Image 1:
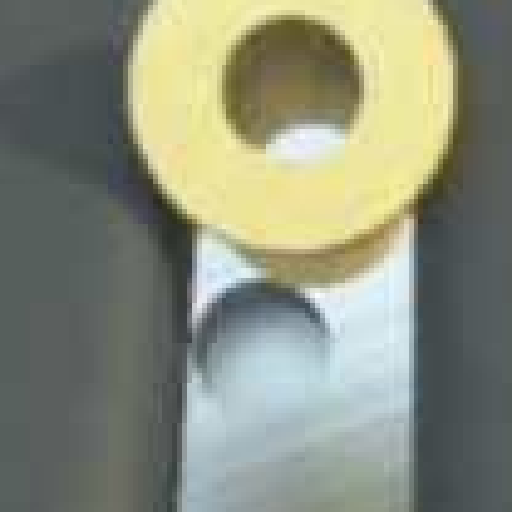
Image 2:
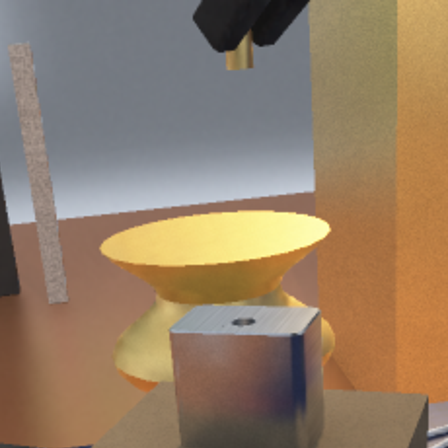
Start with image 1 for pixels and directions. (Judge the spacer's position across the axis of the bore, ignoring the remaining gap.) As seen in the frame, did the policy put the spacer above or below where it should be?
Below
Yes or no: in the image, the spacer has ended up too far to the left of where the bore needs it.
No
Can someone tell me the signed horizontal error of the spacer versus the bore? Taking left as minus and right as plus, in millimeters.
+3.9 mm
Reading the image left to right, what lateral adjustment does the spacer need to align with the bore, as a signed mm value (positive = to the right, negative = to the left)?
-3.9 mm
